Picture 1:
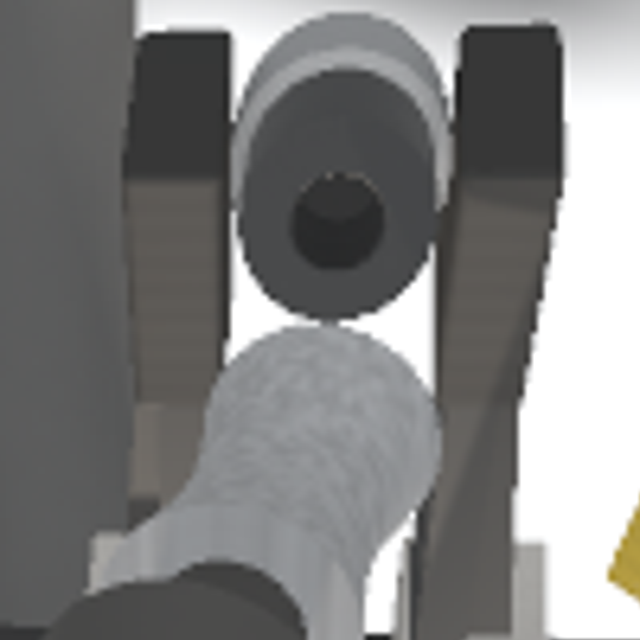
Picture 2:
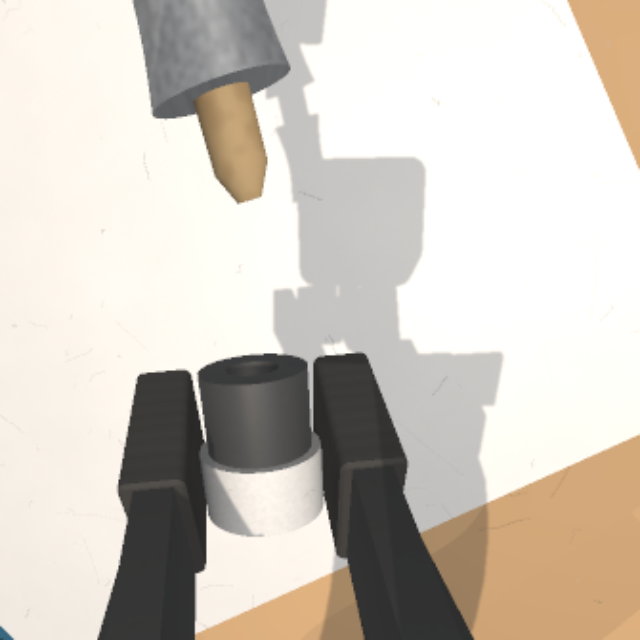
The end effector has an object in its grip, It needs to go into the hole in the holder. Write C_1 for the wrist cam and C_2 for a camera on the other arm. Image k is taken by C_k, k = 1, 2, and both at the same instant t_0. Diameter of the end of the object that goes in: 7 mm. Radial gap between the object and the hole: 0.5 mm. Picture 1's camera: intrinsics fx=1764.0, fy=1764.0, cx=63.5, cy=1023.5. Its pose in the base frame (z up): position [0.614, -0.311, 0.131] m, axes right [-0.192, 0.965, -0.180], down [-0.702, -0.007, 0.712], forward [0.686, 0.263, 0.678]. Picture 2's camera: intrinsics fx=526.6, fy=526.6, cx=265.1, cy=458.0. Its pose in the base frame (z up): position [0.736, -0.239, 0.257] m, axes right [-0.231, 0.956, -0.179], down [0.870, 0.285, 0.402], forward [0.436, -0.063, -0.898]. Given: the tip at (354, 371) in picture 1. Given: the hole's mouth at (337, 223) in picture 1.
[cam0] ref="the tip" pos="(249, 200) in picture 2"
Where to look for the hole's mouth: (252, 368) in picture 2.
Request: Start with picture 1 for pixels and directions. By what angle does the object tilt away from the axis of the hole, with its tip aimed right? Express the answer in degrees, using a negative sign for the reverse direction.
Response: 11.3
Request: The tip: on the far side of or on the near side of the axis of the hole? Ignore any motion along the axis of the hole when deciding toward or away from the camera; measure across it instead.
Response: Far side
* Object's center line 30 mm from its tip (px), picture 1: (260, 566)
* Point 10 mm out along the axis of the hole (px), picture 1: (335, 269)
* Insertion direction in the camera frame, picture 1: [0.12, -0.69, 0.71]
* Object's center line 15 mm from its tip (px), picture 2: (212, 63)
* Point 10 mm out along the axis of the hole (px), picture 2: (245, 300)
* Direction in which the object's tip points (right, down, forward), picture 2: [0.28, 0.86, 0.42]
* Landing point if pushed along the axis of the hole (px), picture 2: (264, 371)
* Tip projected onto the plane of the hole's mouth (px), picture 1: (356, 257)
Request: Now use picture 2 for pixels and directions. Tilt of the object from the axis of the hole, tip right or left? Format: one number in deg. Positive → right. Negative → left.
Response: 11.3
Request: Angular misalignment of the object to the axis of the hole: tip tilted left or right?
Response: Right
